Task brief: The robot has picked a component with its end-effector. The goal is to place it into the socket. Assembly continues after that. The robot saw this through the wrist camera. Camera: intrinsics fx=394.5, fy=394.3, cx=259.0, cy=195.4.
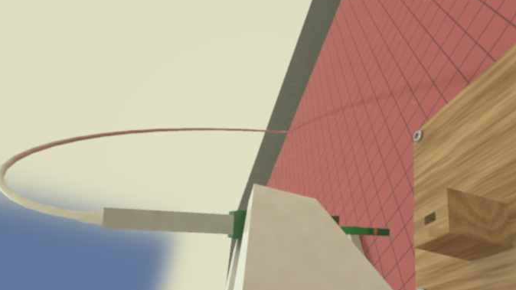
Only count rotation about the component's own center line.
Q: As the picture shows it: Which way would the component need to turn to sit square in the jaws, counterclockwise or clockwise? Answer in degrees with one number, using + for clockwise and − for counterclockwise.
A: 30
